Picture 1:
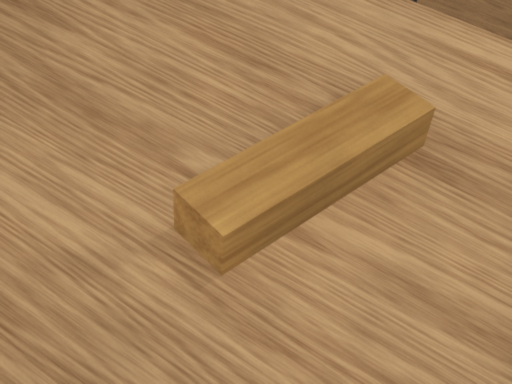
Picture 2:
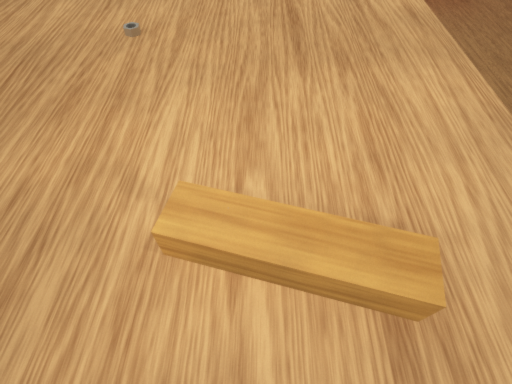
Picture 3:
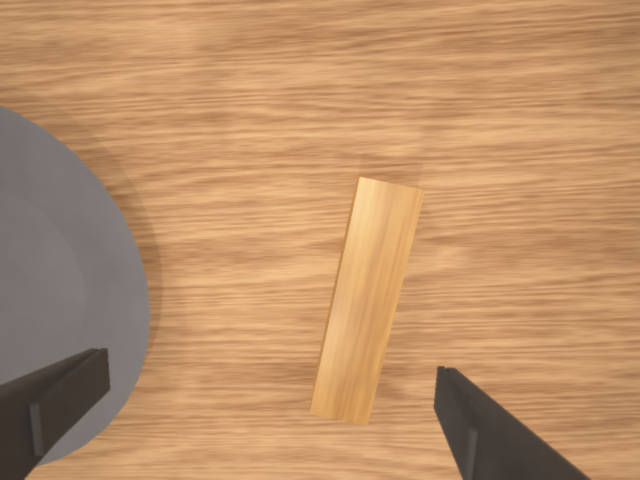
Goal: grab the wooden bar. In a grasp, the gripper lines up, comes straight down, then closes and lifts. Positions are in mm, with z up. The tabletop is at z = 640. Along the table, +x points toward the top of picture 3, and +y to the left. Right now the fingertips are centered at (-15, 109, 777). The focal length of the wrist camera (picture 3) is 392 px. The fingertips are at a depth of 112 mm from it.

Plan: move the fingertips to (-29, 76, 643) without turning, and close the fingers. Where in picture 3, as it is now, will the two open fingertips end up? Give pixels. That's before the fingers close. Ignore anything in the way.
(285, 282) and (434, 289)

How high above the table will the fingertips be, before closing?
3 mm

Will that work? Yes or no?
Yes

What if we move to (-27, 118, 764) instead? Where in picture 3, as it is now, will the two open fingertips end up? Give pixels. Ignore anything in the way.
(111, 381) and (395, 397)

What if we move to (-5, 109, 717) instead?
(186, 278) and (401, 288)

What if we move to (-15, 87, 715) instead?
(239, 298) and (451, 309)

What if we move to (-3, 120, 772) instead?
(78, 321) and (393, 337)

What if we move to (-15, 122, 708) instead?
(167, 293) and (368, 302)

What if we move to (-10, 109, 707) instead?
(195, 280) and (397, 290)

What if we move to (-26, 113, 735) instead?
(162, 340) and (395, 352)
